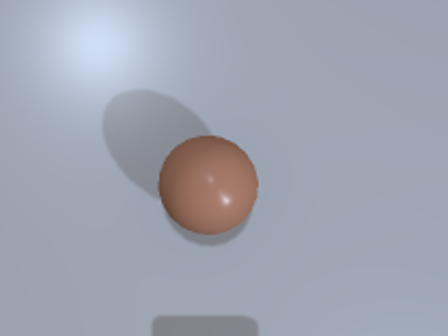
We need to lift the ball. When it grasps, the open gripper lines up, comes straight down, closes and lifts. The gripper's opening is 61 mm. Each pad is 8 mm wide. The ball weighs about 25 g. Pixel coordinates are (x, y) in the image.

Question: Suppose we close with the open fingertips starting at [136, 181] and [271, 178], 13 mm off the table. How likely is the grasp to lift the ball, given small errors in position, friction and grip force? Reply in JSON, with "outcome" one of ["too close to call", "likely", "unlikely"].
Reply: {"outcome": "likely"}
